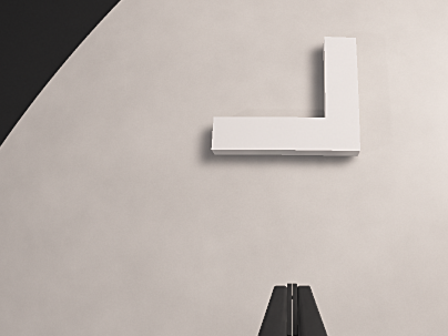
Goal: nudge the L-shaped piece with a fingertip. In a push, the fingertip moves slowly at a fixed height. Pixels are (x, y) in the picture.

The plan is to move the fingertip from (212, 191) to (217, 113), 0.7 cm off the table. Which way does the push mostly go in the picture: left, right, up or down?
up

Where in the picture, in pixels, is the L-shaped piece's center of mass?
(308, 113)

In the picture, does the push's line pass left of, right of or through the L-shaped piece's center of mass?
Left of it

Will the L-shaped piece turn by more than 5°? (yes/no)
yes
